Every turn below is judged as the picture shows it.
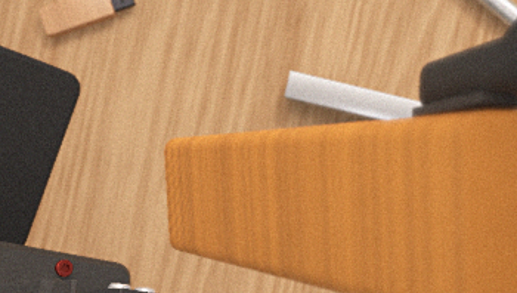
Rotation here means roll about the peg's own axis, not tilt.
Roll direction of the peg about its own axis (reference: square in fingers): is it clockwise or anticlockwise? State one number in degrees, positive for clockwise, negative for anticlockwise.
-5
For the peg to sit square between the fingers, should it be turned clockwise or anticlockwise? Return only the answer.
Clockwise
